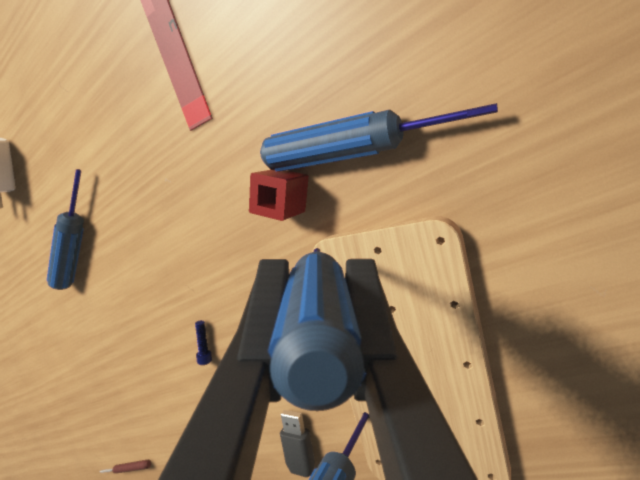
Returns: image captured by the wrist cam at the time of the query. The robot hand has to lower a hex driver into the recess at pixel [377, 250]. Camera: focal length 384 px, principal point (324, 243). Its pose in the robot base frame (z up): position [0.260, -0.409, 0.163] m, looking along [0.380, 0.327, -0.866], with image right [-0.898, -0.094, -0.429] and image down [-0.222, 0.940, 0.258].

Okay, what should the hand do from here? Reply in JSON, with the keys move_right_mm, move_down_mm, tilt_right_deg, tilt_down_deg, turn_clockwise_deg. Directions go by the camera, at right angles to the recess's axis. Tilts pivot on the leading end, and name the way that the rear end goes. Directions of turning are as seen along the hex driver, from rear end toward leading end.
{"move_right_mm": 19.6, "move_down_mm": 2.9, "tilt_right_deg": -26, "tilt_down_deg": 6, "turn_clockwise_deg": -15}

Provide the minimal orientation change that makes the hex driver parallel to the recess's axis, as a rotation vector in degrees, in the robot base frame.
[-9, 26, 0]

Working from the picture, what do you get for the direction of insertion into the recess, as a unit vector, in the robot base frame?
[0.00, 0.00, -1.00]

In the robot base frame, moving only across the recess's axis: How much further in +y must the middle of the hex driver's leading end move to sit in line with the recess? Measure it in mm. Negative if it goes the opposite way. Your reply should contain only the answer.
0.9

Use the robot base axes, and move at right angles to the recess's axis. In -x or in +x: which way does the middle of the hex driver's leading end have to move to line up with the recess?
-x

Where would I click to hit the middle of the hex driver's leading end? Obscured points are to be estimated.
(317, 251)

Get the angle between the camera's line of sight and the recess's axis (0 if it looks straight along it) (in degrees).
24 deg

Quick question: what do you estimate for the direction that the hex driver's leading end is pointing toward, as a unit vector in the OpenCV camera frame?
[-0.02, -0.18, 0.98]

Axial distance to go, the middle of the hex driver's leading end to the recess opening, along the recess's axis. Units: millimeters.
20.1 mm

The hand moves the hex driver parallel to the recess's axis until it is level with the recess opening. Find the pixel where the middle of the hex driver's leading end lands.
(336, 239)

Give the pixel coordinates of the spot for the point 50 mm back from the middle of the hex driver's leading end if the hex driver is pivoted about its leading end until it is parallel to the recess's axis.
(242, 297)
